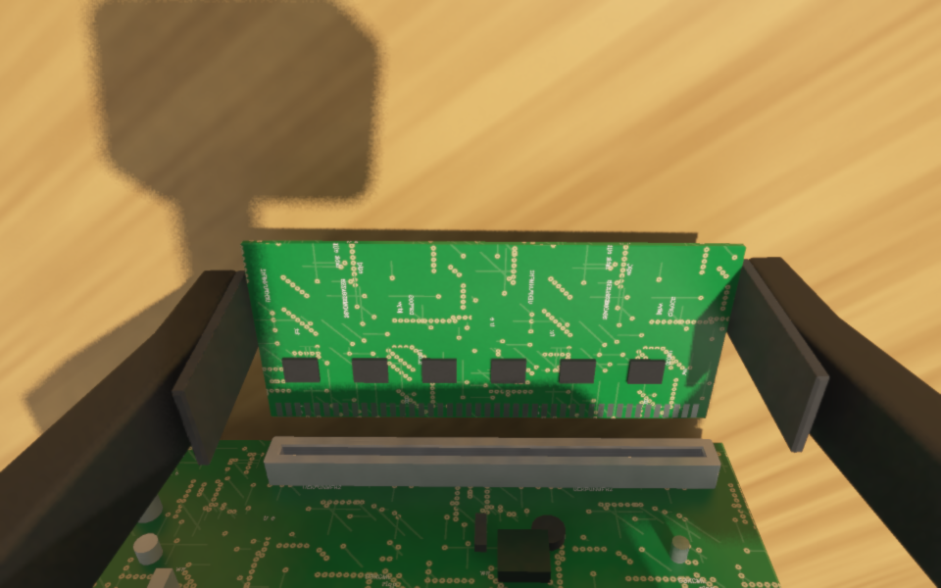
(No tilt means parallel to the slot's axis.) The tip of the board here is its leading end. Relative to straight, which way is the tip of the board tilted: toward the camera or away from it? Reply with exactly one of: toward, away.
toward
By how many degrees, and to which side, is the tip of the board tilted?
2° to the left
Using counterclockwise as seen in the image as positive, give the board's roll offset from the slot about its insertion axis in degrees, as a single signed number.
2
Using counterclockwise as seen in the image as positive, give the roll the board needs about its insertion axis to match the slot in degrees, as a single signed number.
-2
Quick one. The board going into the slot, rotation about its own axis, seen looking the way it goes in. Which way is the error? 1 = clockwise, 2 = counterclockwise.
2
